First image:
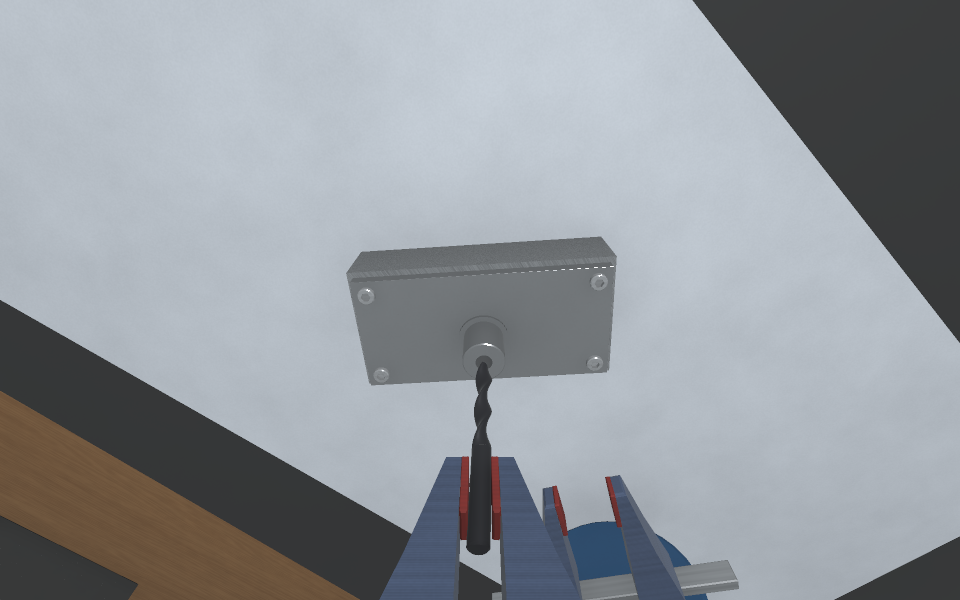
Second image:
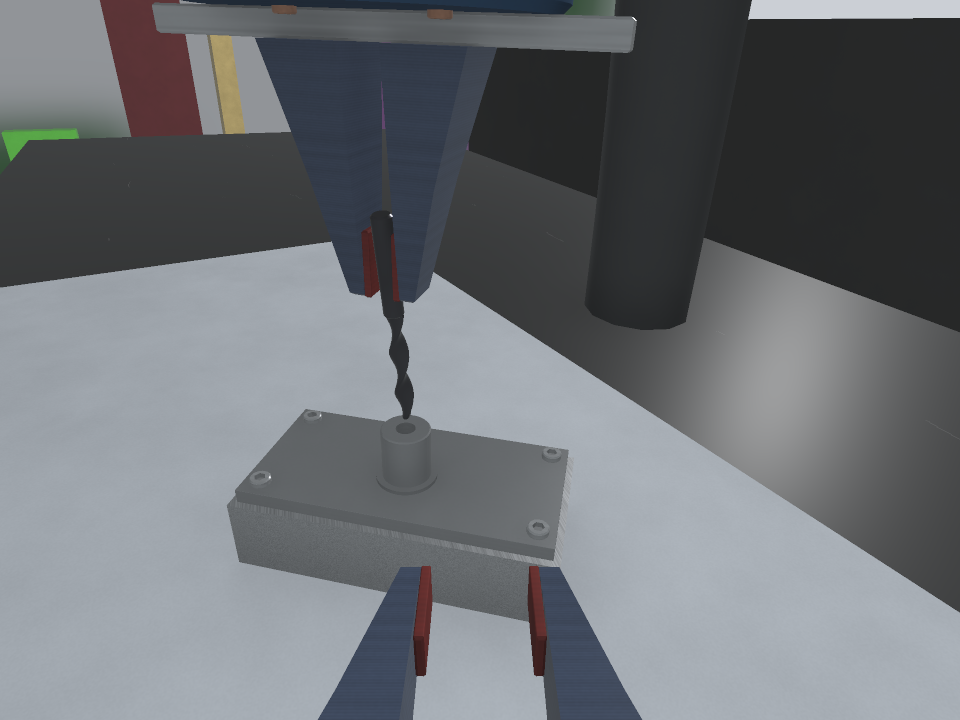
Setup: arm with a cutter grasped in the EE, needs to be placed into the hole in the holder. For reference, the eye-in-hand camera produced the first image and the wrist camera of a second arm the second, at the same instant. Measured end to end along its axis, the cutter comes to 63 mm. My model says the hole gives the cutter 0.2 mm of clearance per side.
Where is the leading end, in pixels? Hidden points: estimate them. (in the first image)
(484, 367)
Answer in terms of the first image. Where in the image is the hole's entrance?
(483, 362)
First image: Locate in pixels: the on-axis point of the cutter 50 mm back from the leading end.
(480, 497)
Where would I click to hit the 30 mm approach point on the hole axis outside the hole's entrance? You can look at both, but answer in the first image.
(484, 418)
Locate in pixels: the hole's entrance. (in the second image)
(405, 428)
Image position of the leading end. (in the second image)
(406, 413)
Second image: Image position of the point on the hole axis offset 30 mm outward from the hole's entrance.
(403, 340)
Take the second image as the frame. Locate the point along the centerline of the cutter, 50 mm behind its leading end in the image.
(387, 263)
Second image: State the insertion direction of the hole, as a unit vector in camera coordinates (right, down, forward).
[-0.03, 0.88, 0.48]
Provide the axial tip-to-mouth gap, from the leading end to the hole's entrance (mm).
4.8 mm
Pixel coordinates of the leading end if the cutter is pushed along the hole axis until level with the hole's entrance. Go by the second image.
(407, 426)
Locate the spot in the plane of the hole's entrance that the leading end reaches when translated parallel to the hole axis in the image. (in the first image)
(484, 360)
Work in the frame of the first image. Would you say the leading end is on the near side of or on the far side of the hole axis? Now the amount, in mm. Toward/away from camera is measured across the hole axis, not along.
Near side, 1.0 mm
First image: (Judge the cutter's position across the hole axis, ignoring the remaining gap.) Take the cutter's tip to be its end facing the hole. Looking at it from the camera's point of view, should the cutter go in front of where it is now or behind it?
behind
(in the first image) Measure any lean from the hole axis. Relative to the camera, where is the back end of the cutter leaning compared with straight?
Away from the camera
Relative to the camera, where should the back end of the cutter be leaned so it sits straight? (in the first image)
Toward the camera
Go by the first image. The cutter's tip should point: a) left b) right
a
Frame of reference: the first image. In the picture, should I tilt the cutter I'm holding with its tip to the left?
Yes
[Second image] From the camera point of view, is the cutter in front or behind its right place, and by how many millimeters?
Behind, 0.9 mm
